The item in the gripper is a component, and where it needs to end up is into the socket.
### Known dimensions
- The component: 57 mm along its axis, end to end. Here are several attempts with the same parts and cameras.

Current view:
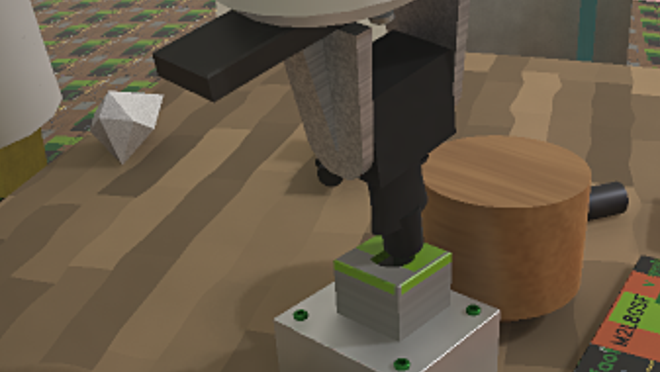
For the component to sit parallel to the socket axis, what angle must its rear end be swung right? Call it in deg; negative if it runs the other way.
5
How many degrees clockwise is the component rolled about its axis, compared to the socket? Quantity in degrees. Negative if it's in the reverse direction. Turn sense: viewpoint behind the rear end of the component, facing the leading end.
3
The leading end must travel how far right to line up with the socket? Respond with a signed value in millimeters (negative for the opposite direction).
-3.1
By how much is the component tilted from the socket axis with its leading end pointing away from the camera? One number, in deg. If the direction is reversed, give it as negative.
13
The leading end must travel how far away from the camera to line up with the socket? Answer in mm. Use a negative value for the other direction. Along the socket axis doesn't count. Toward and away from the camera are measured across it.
-3.5
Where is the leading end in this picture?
(403, 244)
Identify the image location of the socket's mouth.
(392, 255)
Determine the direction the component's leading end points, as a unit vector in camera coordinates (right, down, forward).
[0.05, 0.72, 0.69]

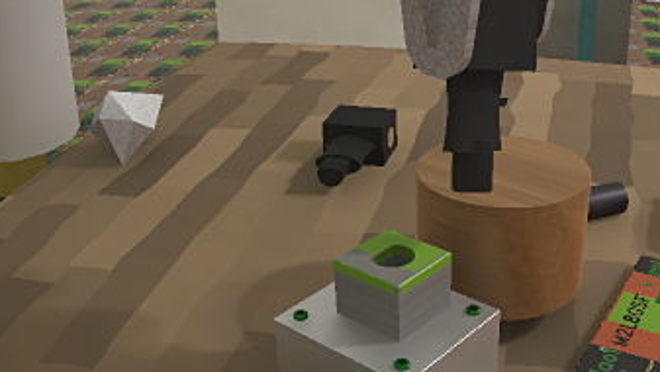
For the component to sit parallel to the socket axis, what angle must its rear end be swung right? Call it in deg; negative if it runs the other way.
-1
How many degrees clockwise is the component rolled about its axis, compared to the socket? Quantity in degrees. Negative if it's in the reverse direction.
11
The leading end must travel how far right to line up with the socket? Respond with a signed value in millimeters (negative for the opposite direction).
-21.3
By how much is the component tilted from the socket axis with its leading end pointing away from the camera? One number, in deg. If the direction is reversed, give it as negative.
-18
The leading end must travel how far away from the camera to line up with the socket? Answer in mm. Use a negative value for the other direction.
-8.5
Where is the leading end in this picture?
(471, 190)
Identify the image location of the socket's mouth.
(392, 255)
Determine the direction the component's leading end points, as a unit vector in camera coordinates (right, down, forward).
[-0.03, 0.98, 0.21]
